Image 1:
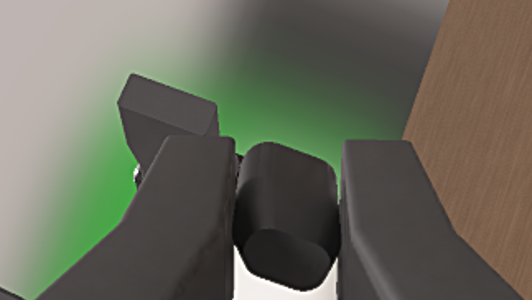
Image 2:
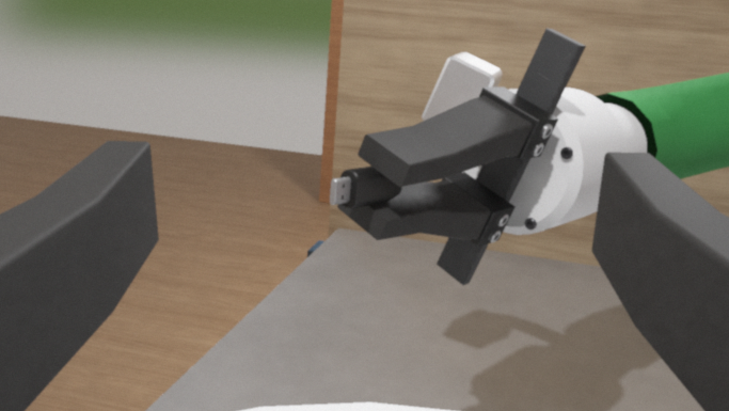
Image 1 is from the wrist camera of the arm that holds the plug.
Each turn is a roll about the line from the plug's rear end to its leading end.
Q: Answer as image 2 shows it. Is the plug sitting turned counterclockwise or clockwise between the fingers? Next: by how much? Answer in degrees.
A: counterclockwise, 20.0°
